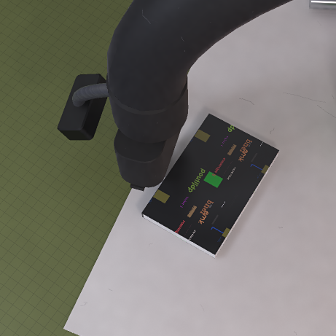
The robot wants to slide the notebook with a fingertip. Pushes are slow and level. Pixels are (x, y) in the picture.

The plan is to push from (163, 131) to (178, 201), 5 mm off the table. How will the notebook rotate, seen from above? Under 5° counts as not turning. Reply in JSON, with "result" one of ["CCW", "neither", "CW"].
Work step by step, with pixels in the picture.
In the picture, it goes mostly down.
The center of mass is at (211, 183).
The push's line passes left of the center of mass.
Pushing down, left of the center of mass, turns it counterclockwise.
Answer: {"result": "CCW"}
